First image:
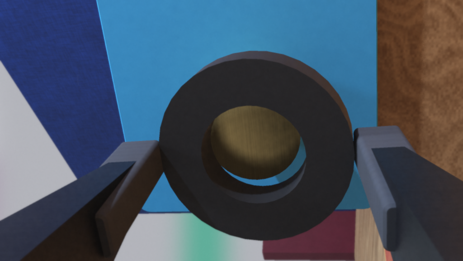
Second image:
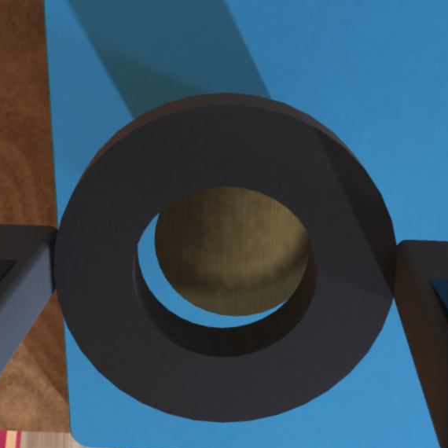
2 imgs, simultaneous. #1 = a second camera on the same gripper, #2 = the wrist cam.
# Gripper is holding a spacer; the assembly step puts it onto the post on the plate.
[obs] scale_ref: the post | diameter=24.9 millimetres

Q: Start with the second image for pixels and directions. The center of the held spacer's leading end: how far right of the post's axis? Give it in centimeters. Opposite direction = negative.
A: -0.2
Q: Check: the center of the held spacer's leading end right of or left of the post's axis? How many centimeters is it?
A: Left, 0.2 cm
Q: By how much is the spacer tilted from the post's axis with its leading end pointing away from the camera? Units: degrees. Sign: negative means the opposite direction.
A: 0.4
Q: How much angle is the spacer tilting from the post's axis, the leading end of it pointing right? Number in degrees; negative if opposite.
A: -2.8
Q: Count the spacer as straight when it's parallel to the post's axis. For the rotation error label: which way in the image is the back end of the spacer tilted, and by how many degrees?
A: Right, 2.8°
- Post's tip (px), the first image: [253, 137]
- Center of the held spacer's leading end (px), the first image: [258, 141]
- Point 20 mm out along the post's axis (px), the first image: [242, 170]
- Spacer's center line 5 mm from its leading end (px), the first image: [255, 149]
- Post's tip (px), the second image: [235, 242]
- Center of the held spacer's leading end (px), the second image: [223, 250]
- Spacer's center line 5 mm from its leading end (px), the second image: [223, 263]
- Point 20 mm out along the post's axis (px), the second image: [234, 298]
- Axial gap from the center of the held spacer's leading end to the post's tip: 0.3 cm
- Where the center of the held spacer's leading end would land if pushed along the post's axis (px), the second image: [223, 242]
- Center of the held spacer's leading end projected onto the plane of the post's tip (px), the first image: [259, 137]
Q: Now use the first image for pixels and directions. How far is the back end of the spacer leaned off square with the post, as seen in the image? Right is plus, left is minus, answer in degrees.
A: -2.5°
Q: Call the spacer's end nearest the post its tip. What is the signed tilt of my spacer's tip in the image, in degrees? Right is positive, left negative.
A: 2.5°
